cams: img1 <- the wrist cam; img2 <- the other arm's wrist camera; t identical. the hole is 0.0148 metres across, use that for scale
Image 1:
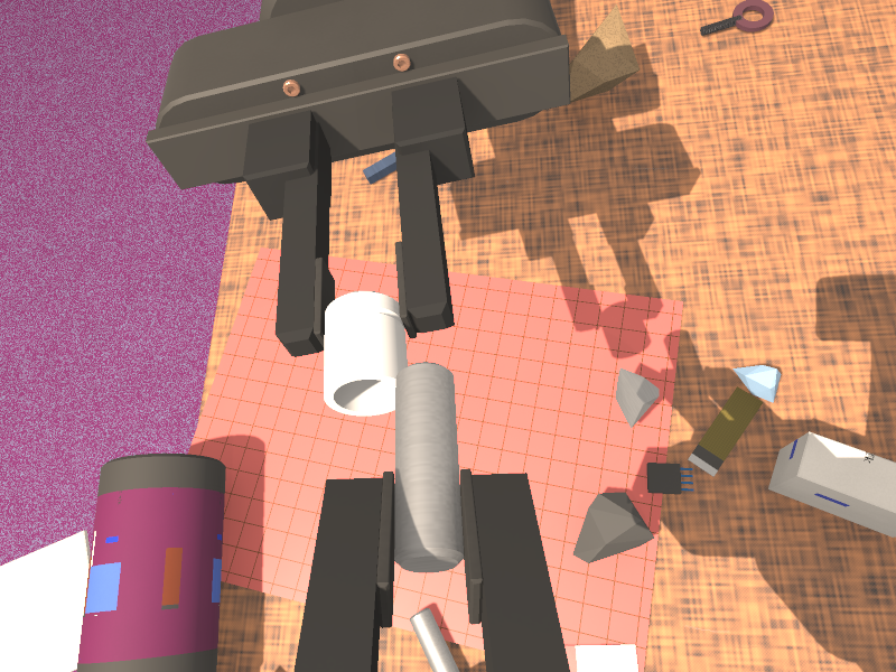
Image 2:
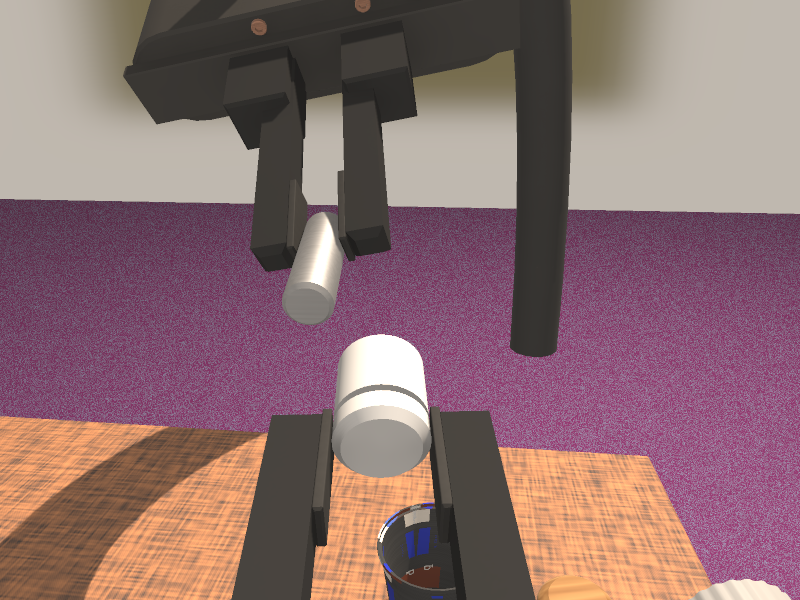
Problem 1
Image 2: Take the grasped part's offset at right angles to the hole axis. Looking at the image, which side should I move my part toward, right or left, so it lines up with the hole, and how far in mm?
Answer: Right, 17.2 mm
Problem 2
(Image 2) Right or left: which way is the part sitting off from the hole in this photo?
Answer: left
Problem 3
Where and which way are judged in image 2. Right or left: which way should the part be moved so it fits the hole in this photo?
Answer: right
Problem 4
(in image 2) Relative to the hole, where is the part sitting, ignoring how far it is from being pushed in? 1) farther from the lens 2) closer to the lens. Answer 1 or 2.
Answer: 2
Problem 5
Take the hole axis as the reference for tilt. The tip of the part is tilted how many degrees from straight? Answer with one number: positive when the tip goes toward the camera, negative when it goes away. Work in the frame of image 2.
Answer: -2°
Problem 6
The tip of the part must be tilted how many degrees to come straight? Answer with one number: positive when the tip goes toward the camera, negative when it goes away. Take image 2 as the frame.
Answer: +2°
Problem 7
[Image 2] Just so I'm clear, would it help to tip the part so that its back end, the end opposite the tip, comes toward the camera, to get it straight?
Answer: No
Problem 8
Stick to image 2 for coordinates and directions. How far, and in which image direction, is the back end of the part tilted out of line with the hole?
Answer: 2° to the right
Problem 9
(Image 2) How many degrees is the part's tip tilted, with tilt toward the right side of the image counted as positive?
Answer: -2°
